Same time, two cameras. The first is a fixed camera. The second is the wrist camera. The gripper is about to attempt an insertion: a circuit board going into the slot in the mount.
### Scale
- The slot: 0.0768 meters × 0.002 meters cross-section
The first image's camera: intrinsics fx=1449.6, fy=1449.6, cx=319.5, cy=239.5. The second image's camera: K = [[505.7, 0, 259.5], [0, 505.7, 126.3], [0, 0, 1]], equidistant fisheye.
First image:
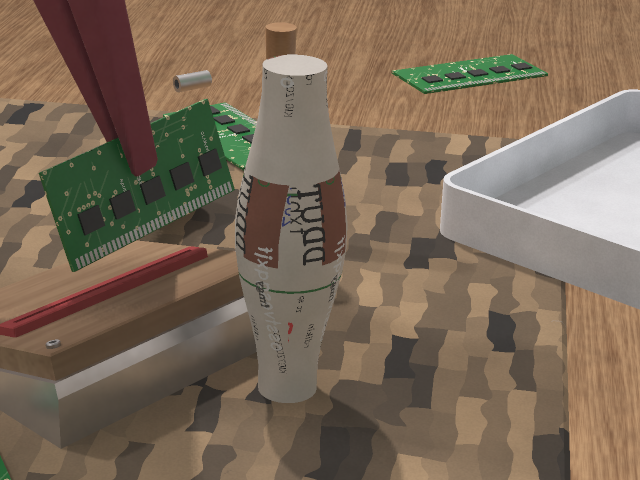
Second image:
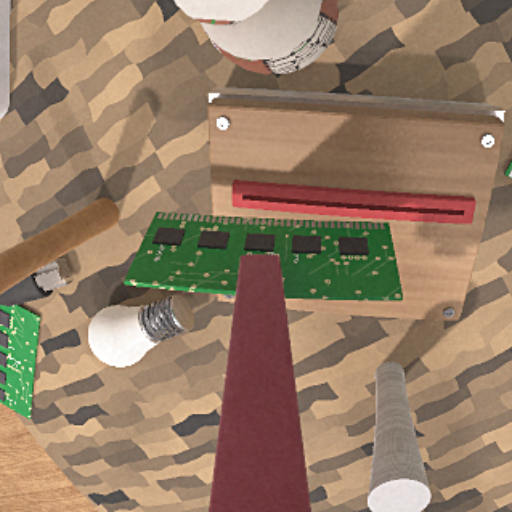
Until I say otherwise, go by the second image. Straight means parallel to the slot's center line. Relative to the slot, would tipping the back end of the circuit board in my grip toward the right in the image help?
No
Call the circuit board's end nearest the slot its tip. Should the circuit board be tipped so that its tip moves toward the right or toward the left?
Its tip should move toward the right.
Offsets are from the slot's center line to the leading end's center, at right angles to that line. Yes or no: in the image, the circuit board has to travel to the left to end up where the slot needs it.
No
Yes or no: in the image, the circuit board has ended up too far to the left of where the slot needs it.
Yes
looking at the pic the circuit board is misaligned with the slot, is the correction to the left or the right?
to the right
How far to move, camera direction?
3.9 mm toward the camera.
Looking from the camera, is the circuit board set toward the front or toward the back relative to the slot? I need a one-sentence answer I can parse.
It is set toward the back.
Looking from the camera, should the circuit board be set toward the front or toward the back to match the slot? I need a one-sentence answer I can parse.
It should be set toward the front.
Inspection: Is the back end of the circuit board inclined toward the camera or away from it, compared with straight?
The back end is inclined 3° away from the camera.
